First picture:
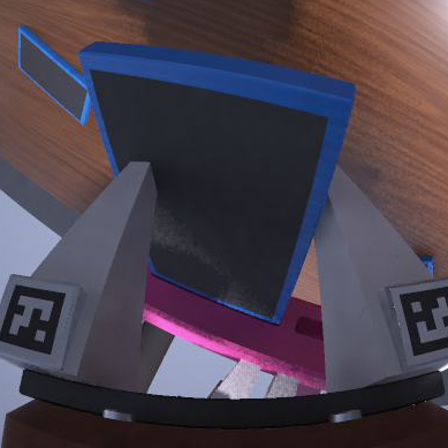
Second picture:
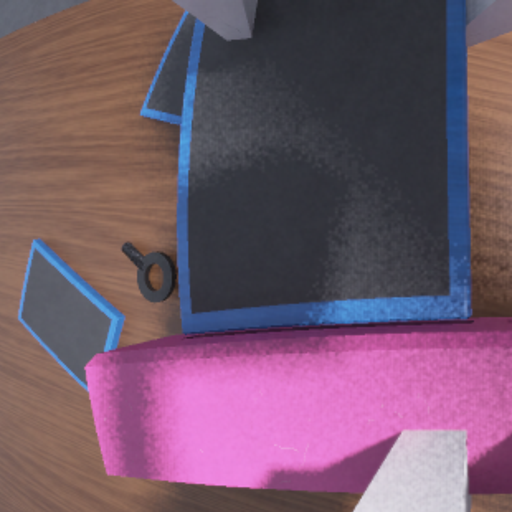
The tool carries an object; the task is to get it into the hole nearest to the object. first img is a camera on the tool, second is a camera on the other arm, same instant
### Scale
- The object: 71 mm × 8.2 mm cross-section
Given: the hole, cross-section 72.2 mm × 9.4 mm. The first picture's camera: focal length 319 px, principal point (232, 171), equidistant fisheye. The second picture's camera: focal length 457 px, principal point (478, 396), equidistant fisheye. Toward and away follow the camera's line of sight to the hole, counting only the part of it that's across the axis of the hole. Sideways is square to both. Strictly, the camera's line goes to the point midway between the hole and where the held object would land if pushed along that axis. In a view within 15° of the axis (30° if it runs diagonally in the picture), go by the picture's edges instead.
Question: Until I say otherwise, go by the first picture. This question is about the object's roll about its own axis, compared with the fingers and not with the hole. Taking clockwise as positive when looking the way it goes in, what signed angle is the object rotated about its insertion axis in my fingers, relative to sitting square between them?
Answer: 22.9°
